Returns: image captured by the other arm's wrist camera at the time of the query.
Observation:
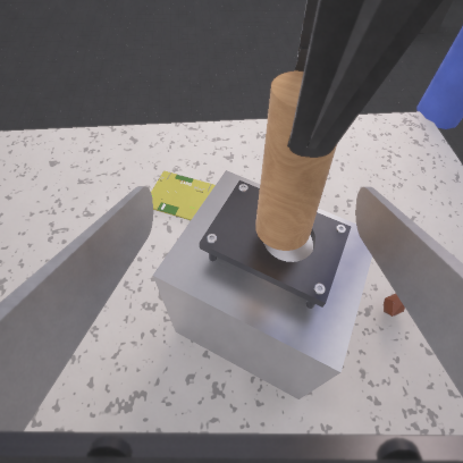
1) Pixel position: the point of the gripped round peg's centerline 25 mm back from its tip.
[289, 197]
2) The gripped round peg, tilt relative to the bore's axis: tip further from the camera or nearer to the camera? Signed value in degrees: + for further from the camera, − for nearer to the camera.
-7
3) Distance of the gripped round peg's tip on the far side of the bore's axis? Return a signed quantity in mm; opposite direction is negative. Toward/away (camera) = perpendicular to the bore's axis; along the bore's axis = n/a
-2.6
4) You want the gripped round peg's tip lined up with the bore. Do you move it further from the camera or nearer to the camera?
Further
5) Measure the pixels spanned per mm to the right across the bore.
1.7
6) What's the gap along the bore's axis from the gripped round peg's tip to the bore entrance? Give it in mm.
12.3 mm
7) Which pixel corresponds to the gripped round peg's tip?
[283, 227]
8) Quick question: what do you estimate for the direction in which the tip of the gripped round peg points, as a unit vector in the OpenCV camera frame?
[-0.06, 0.71, 0.70]
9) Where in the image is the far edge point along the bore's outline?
[295, 215]
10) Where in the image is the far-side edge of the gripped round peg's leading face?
[289, 208]
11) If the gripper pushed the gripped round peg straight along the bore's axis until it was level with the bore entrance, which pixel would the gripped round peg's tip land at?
[280, 238]
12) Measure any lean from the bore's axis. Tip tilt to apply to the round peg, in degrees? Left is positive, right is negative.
+3°
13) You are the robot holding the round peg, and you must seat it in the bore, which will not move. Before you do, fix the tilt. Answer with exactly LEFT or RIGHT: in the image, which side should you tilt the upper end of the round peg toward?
RIGHT
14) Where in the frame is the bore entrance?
[289, 236]
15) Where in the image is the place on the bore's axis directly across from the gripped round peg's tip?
[292, 226]
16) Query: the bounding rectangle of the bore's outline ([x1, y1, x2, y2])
[262, 214, 315, 261]
